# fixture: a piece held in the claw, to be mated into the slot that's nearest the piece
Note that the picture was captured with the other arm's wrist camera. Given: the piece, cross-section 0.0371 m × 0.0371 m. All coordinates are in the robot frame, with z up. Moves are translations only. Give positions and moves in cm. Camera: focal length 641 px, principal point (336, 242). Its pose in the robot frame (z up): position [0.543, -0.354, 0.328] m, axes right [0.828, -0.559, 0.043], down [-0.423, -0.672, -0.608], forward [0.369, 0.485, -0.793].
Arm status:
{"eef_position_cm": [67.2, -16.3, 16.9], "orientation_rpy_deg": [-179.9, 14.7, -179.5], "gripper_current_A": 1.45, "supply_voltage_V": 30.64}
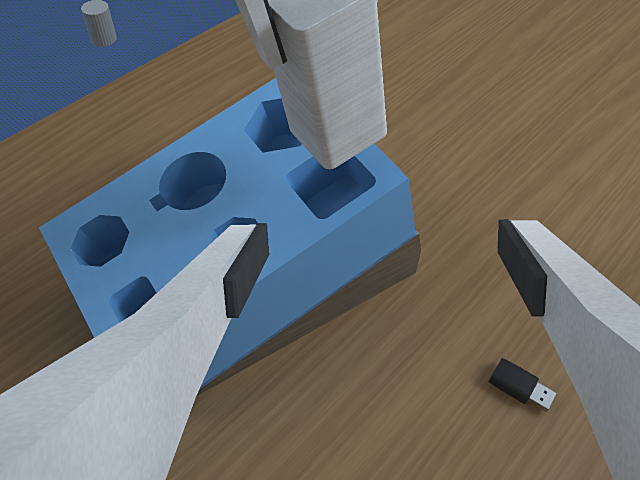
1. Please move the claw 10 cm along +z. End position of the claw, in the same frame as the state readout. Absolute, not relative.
[67.2, -16.3, 26.9]
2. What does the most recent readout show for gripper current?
1.45 A
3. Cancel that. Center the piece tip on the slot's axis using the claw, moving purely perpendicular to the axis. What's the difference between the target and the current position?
[-1.1, 0.0, -0.3]
